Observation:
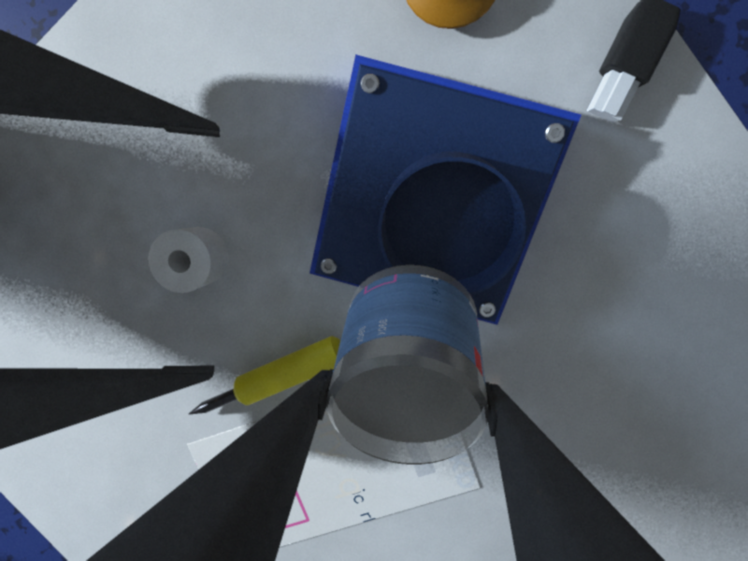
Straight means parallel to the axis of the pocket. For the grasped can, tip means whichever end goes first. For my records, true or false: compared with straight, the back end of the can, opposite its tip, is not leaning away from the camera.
False

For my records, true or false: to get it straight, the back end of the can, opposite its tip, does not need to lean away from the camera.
True

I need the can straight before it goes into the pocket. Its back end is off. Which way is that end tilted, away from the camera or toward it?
Away from the camera.

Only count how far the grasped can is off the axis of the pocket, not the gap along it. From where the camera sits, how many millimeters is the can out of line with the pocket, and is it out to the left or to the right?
14.8 mm, to the left

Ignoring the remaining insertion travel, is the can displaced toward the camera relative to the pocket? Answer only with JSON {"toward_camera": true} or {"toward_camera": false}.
{"toward_camera": false}

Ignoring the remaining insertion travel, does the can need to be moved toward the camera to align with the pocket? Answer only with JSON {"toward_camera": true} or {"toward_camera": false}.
{"toward_camera": true}
